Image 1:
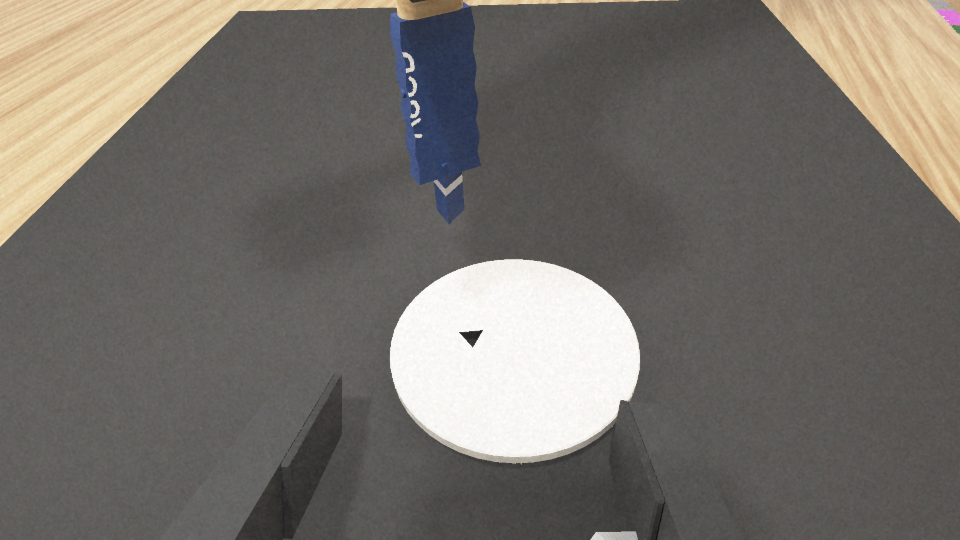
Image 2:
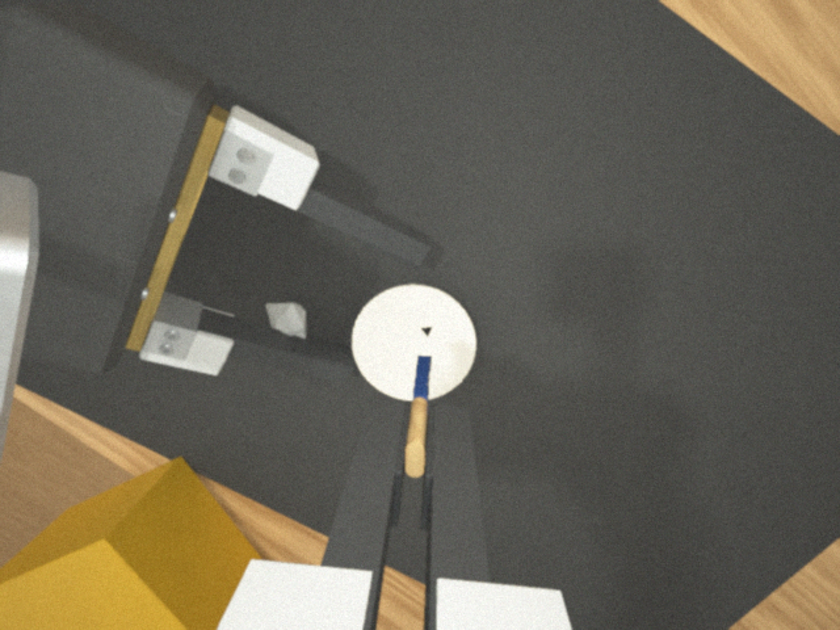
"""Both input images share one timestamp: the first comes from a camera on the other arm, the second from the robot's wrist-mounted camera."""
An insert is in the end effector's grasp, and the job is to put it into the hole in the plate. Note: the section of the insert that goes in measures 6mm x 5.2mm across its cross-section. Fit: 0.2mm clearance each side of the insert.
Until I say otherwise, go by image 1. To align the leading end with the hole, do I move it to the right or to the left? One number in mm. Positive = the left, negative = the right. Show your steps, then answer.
Leading end at [450, 215], hole at [471, 336]
Gap along the axis ≈ 41.7 mm
Pushed straight in, it lands at [462, 339]
Its miss has a component of 9.6 px to the left
Scale that way ≈ 3.76 px/mm
Offset = 9.6 / 3.76 = 2.6 mm
So: -2.6
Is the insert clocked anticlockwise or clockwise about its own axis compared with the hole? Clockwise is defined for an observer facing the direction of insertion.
Clockwise
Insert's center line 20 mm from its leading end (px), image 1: [442, 132]
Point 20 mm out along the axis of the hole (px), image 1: [467, 283]
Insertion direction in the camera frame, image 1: [0.04, 0.73, 0.69]
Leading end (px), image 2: [424, 359]
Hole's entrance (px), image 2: [426, 330]
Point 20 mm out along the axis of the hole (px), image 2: [425, 345]
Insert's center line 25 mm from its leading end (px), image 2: [422, 387]
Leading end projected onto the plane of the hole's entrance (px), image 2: [427, 325]
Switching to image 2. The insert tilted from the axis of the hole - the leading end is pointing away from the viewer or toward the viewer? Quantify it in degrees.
0°
